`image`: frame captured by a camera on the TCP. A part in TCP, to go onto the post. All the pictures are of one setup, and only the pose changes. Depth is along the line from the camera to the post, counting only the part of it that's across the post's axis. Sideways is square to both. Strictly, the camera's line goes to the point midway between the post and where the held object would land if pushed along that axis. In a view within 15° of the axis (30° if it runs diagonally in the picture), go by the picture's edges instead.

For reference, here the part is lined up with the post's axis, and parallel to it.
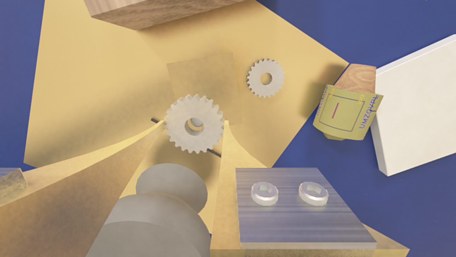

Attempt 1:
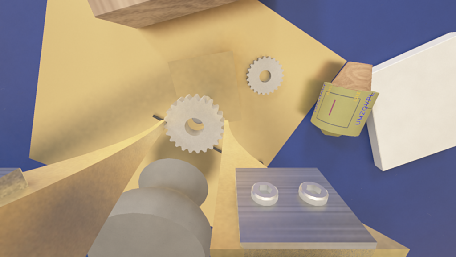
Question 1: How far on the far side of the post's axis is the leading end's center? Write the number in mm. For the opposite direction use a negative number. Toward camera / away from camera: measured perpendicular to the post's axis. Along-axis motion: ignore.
-0.1
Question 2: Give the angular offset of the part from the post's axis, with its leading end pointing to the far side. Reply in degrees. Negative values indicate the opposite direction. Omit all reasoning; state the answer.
0
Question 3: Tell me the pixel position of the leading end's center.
(196, 122)
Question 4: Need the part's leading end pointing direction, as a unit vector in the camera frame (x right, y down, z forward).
[0.00, -0.39, 0.92]

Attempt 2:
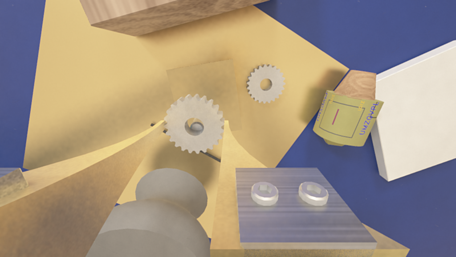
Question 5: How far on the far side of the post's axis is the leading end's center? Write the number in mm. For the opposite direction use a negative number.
-4.4
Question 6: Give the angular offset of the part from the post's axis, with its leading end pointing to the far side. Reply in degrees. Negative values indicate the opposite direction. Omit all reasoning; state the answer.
0
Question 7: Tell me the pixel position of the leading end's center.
(196, 122)
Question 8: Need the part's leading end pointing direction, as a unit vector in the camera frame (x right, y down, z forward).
[0.00, -0.37, 0.93]

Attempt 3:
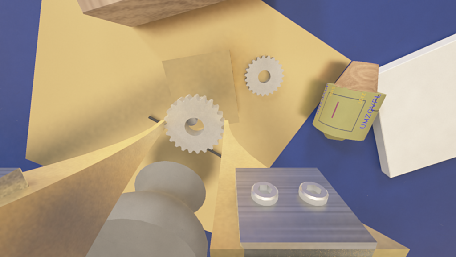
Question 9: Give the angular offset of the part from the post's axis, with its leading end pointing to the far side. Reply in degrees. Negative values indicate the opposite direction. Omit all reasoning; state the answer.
1
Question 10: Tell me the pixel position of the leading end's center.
(196, 122)
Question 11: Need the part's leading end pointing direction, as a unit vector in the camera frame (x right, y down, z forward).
[0.00, -0.37, 0.93]

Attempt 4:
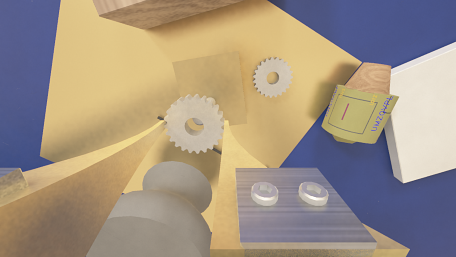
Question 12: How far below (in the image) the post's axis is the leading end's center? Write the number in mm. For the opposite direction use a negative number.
1.3
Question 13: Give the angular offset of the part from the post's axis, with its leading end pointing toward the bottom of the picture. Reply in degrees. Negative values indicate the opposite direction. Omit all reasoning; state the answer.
0
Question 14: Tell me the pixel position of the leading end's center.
(196, 122)
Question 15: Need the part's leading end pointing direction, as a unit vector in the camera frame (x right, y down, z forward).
[0.00, -0.37, 0.93]

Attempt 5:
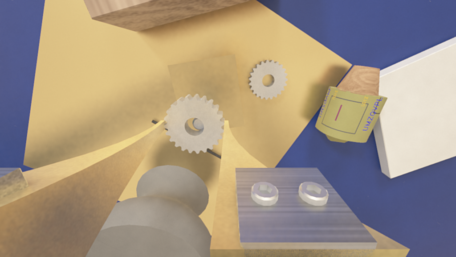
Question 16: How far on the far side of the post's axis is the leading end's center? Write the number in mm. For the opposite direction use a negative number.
-0.4
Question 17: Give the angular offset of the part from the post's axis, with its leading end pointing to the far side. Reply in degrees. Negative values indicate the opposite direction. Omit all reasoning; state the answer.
0
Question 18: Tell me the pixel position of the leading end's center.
(196, 122)
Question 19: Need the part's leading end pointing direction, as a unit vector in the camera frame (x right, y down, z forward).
[0.00, -0.37, 0.93]

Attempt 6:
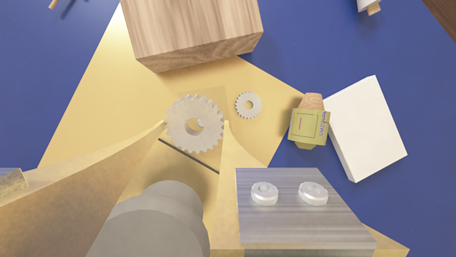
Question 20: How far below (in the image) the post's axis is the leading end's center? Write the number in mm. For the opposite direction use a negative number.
-2.0
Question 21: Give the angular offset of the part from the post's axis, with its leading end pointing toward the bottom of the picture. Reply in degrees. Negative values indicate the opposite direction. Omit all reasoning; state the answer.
-18
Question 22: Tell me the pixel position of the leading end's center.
(196, 122)
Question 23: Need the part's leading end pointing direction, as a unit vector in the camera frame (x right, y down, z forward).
[0.00, -0.37, 0.93]

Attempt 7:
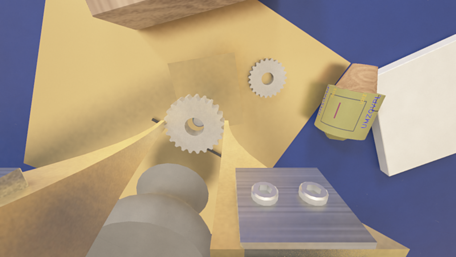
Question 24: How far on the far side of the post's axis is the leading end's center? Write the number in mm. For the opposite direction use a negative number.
0.9
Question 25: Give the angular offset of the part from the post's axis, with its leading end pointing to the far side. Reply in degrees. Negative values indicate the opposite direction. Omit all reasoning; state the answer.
0
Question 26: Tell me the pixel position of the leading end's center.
(196, 122)
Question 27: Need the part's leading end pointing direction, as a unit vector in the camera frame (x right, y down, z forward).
[0.00, -0.37, 0.93]
